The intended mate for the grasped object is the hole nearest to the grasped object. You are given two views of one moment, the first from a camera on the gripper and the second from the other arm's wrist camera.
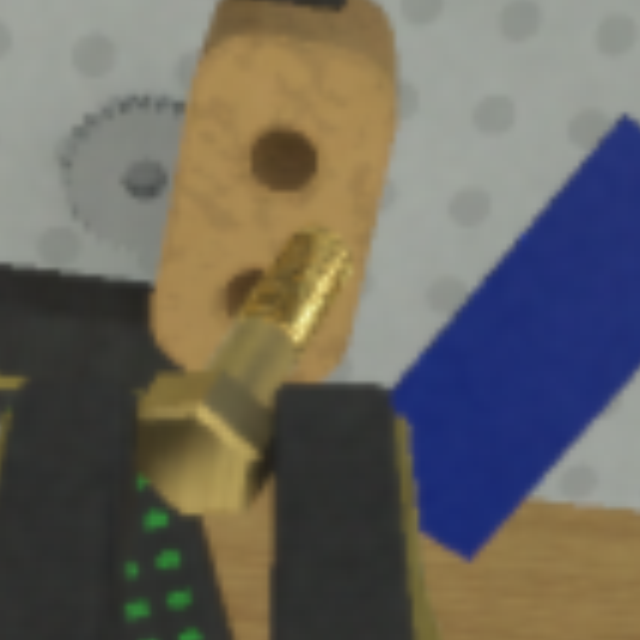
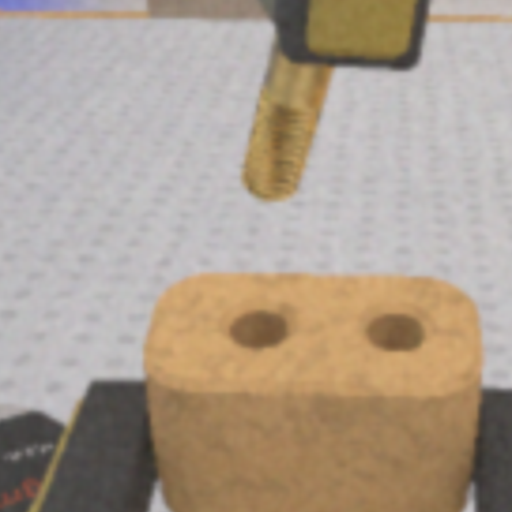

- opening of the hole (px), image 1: (283, 164)
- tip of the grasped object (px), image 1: (320, 254)
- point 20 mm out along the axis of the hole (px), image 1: (271, 255)
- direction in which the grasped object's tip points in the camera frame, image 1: [0.37, -0.47, 0.80]
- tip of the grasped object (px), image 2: (269, 180)
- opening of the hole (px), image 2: (258, 322)
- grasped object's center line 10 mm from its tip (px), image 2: (288, 111)
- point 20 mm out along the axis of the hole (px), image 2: (250, 159)
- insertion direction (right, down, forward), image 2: [0.00, 0.81, 0.58]
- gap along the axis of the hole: 1.49 cm
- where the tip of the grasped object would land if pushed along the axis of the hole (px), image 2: (274, 297)
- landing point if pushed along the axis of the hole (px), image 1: (325, 186)
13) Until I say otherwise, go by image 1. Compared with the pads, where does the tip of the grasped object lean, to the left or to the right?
right
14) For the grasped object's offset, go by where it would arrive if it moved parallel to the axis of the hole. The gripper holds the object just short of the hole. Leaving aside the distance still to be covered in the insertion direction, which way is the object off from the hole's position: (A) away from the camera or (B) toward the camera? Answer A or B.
A
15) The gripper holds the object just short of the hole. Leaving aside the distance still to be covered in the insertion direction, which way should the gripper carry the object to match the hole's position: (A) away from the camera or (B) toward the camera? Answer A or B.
B
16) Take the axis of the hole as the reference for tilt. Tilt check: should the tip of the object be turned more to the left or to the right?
left
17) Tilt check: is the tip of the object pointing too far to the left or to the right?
right
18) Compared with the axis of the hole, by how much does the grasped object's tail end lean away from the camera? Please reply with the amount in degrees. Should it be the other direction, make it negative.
12
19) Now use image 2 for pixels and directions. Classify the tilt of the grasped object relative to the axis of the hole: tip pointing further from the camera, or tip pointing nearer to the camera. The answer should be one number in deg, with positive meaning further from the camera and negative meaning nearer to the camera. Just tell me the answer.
17
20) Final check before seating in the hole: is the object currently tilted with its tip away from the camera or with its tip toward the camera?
It is tilted with its tip 17° away from the camera.
